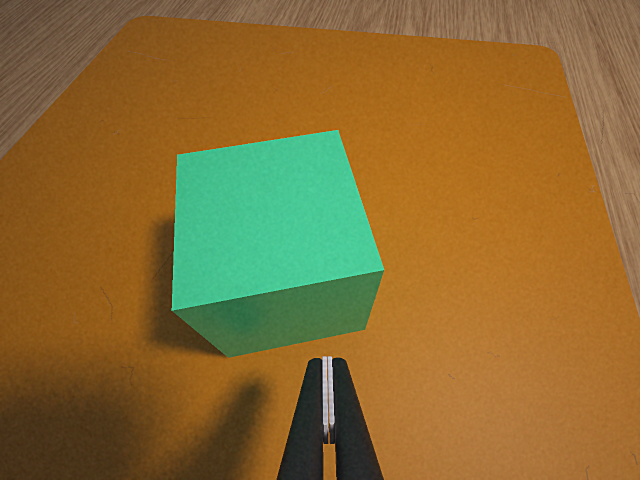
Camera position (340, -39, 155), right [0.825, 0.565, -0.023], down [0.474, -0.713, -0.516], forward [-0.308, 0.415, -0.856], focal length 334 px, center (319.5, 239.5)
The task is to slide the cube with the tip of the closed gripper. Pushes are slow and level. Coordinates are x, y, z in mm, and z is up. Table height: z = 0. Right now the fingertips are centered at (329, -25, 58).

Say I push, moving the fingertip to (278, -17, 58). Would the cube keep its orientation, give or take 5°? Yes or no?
No

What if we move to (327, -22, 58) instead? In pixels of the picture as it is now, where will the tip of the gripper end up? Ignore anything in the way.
(324, 353)

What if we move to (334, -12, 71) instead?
(368, 322)

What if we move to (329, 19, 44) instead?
(393, 269)

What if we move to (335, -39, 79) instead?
(311, 423)

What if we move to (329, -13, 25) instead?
(344, 356)

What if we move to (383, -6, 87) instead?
(639, 422)

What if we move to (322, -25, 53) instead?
(306, 355)
